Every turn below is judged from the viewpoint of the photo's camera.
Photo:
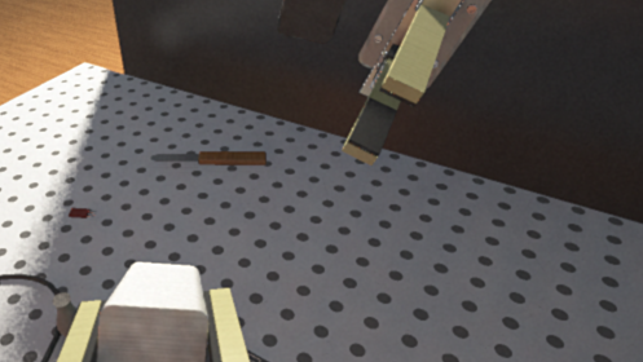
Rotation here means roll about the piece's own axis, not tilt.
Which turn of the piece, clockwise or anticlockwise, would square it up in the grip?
Anticlockwise
